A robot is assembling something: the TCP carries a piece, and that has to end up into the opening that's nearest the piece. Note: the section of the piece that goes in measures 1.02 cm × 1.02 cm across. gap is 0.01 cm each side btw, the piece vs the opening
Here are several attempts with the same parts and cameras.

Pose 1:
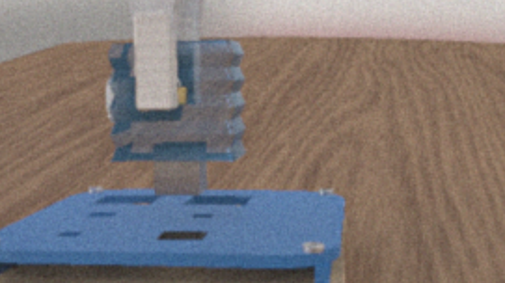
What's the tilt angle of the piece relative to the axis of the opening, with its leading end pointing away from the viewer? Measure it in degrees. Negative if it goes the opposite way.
0.1
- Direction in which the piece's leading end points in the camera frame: [0.03, 0.95, 0.30]
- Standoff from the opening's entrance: 9.9 mm

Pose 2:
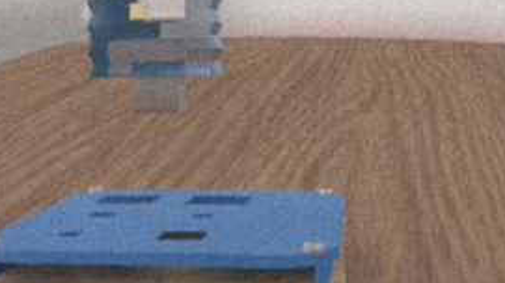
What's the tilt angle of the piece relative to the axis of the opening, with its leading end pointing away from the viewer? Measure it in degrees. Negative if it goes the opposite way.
1.1
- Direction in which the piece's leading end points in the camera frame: [0.03, 0.95, 0.32]
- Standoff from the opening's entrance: 28.4 mm
